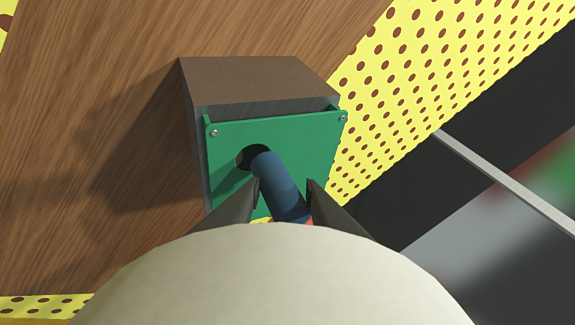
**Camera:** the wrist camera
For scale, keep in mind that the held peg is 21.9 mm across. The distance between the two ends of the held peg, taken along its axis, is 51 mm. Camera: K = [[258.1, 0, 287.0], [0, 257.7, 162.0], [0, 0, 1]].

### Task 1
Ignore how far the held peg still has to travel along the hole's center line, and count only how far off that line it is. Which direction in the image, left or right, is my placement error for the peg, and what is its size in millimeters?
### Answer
Right, 6 mm

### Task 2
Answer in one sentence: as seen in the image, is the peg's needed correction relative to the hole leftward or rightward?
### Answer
Its needed correction is leftward.

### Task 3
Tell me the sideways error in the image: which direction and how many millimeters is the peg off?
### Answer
Right, 6 mm
